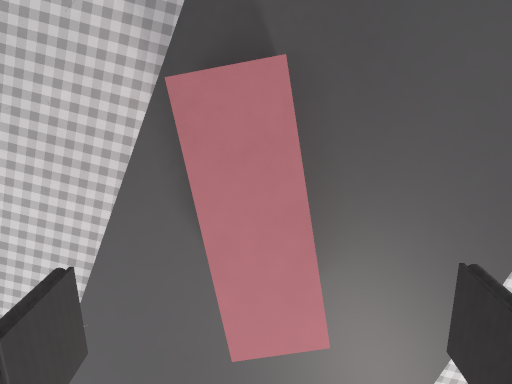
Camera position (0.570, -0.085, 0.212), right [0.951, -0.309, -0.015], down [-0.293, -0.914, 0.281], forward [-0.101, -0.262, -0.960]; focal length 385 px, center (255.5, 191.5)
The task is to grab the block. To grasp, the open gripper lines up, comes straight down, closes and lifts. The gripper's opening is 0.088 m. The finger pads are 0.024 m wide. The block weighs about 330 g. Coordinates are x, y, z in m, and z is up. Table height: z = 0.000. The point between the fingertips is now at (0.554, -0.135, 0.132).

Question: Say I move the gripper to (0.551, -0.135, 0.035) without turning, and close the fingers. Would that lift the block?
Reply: Yes.

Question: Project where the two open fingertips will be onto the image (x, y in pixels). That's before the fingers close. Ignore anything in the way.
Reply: (166, 196) and (349, 193)

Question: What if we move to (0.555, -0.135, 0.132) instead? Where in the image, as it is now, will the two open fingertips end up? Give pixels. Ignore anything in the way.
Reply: (82, 310) and (453, 308)

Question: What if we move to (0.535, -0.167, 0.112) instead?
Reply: (99, 372) and (378, 371)

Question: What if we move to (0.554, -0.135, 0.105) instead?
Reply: (120, 258) and (409, 255)

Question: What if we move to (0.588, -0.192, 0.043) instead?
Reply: (274, 283) and (455, 281)

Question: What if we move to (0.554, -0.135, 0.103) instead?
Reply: (123, 257) and (407, 254)
